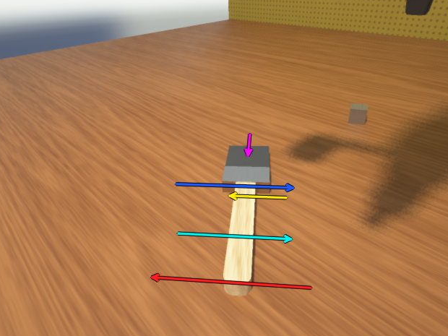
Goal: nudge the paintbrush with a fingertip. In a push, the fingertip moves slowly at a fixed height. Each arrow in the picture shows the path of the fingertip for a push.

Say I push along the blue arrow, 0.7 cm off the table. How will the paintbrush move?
It slides, and turns clockwise by about 30° (seen from above).
